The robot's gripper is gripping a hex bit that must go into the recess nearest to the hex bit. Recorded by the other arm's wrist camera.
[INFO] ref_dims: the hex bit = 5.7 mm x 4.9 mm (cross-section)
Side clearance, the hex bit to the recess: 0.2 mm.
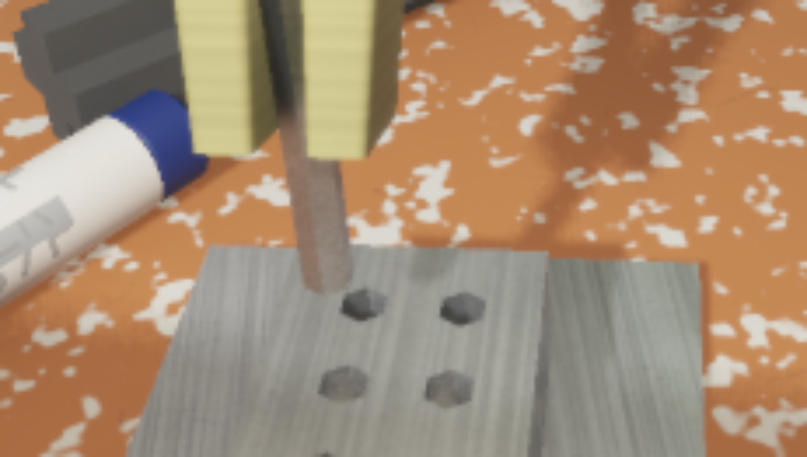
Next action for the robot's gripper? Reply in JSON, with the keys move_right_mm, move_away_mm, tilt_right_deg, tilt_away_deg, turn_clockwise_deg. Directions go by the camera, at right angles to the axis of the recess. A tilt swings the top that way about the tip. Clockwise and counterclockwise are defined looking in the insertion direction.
{"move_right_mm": 0.0, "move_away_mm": 0.0, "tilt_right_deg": 0, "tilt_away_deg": 0, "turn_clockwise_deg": 0}
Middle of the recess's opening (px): [343, 384]
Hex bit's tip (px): [329, 281]
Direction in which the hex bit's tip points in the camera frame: [0.03, 0.82, 0.57]
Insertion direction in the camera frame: [0.03, 0.82, 0.57]
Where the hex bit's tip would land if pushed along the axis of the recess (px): [344, 384]
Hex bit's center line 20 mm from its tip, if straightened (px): [307, 131]
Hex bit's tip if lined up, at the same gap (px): [329, 280]
